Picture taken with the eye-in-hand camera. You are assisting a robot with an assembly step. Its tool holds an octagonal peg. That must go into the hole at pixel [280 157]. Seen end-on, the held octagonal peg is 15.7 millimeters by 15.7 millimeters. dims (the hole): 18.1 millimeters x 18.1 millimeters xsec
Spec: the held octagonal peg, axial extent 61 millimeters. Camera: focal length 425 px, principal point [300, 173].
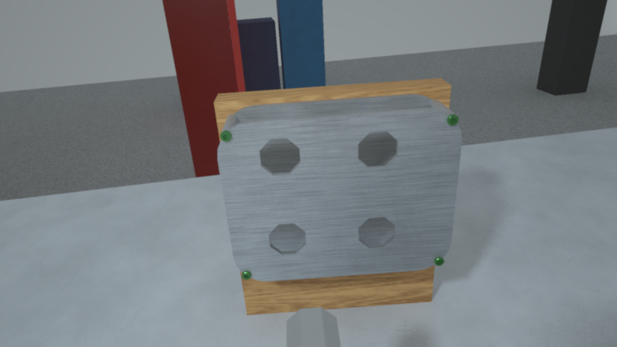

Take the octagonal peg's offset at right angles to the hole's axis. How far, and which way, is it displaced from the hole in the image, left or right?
9.8 mm right

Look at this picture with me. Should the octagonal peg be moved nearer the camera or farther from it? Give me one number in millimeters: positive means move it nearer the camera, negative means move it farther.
+25.3 mm

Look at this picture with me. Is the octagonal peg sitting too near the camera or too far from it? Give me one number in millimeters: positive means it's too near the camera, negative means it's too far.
-25.3 mm
